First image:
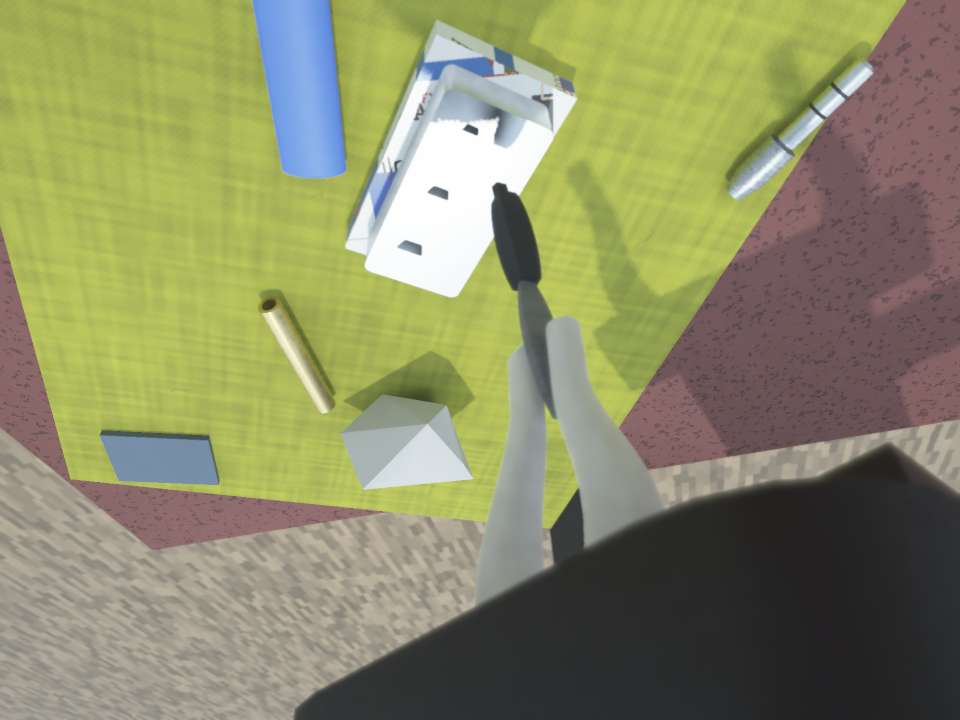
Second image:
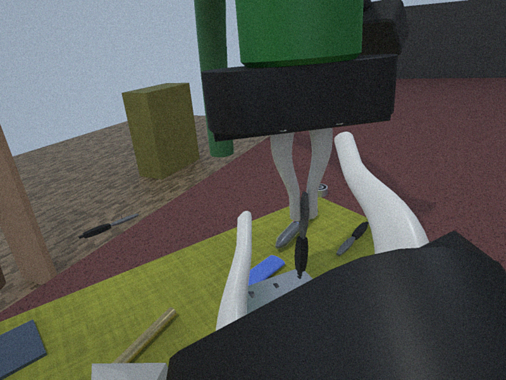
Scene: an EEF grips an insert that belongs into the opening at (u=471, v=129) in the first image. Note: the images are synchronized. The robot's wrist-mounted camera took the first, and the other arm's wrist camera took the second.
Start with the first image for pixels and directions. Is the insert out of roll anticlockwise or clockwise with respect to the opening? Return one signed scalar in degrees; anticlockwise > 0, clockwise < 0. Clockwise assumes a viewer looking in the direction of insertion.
5
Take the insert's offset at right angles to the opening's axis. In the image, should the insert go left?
Yes
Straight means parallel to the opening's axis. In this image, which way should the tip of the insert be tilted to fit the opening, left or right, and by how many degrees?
Right, 6 degrees
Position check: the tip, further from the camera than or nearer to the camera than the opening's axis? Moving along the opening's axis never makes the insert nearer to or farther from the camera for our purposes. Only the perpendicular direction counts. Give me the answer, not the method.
Further
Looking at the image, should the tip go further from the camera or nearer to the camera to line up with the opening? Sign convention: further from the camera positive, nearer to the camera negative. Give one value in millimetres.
-10
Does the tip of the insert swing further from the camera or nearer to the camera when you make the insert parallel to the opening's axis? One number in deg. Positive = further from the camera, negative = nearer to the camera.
4
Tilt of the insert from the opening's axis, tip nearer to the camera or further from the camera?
Nearer
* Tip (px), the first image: (500, 185)
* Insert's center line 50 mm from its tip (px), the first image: (537, 321)
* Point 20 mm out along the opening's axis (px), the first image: (474, 170)
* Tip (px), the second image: (299, 275)
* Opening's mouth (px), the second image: (299, 277)
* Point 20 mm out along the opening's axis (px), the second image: (299, 257)
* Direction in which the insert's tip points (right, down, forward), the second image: [0.02, 0.86, 0.51]
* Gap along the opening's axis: 12 mm
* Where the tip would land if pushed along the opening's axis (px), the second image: (300, 287)
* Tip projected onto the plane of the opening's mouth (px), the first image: (497, 161)
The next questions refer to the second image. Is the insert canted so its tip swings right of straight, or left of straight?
Left
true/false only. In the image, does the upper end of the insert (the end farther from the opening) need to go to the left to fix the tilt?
true
